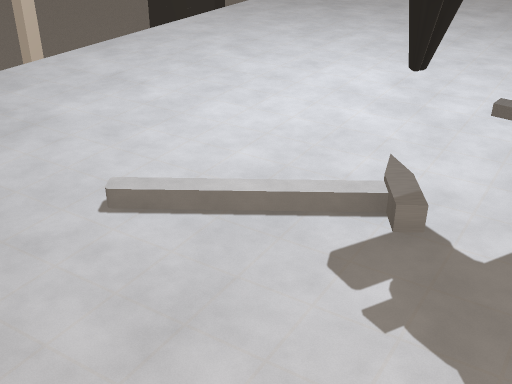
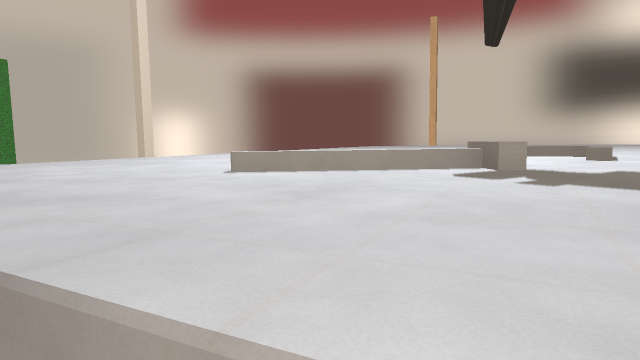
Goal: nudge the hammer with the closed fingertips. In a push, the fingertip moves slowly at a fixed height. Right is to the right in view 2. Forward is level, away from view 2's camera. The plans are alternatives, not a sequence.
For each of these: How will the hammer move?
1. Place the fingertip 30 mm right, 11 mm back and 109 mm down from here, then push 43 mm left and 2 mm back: It slides along with almost no turn.
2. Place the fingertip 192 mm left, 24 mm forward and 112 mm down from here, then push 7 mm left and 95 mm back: It slides, and turns counterclockwise by about 20° (seen from above).
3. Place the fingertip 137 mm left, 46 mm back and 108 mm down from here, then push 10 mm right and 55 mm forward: It slides, and turns clockwise by about 20° (seen from above).
